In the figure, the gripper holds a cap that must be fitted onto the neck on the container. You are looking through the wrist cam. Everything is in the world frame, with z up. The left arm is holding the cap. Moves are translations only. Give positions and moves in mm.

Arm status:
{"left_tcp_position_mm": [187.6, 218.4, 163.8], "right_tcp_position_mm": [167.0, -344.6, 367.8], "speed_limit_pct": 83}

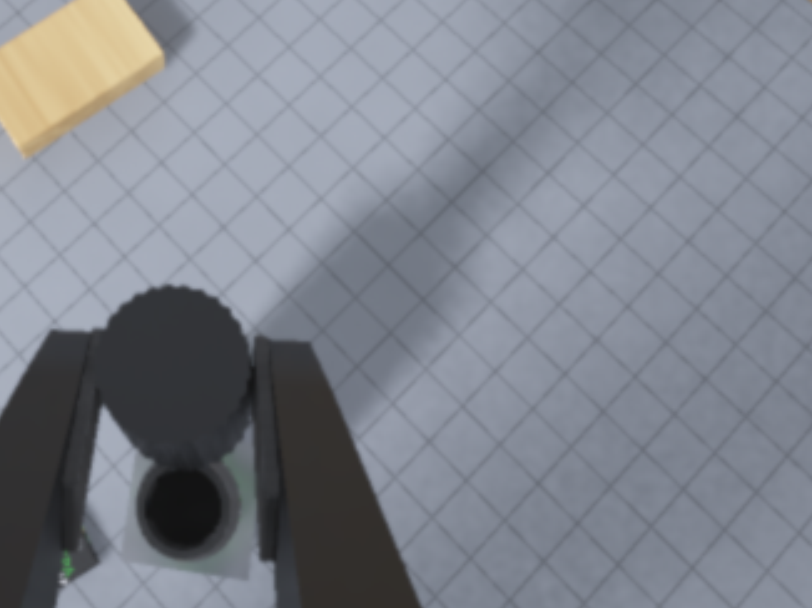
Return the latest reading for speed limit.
83%
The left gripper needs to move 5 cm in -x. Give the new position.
[137.6, 218.4, 163.8]
